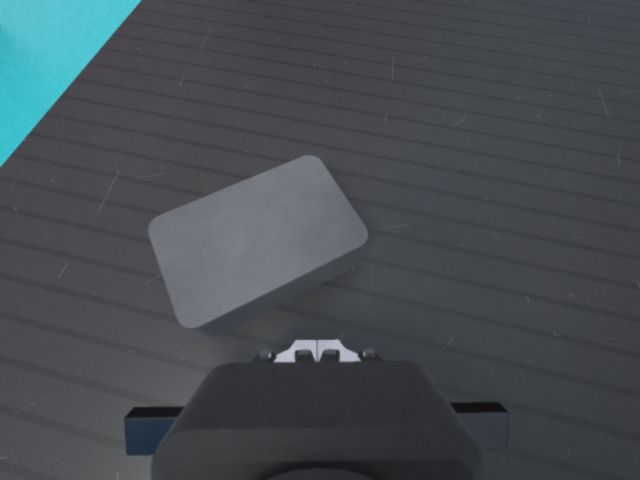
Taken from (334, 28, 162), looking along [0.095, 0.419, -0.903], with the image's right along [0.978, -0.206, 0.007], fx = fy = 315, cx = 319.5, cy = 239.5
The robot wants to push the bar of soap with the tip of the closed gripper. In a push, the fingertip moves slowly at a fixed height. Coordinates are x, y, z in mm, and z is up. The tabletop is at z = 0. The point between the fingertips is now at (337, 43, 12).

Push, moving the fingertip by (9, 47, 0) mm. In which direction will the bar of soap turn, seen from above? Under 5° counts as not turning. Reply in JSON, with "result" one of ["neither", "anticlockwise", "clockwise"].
{"result": "anticlockwise"}

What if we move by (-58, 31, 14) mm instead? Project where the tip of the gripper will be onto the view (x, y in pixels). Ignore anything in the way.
(171, 304)
